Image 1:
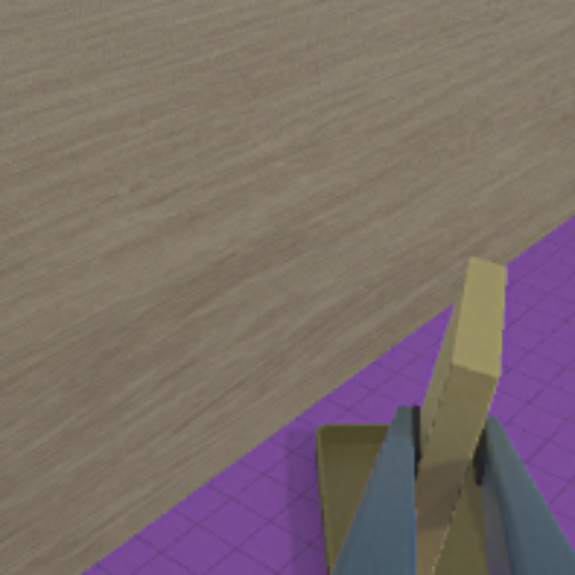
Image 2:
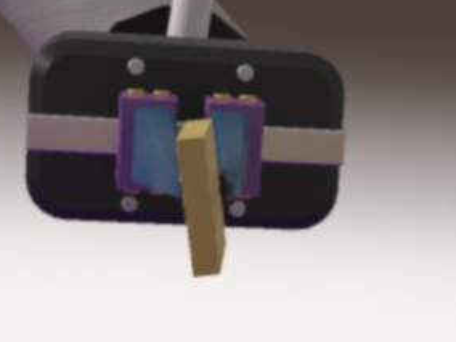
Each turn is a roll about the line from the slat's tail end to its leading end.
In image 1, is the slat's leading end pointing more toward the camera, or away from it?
Away
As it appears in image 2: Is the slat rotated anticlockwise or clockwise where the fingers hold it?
Anticlockwise
